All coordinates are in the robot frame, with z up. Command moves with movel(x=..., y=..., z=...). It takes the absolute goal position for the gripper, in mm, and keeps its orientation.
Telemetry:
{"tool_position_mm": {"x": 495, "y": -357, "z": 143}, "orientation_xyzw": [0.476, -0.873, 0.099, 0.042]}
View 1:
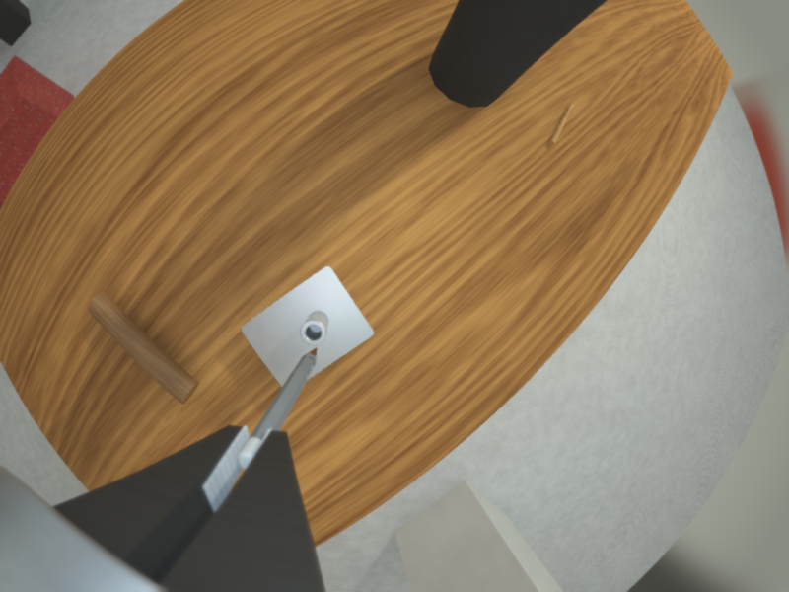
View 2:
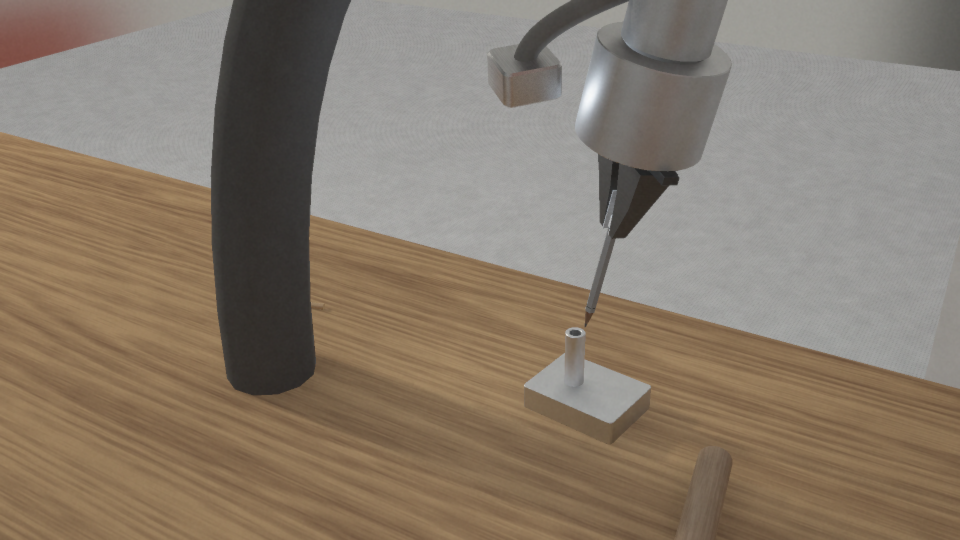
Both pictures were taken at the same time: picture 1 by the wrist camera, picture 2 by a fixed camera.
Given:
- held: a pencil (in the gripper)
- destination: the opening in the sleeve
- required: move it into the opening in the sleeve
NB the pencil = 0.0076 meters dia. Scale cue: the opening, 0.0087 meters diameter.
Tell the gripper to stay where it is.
movel(x=495, y=-357, z=143)
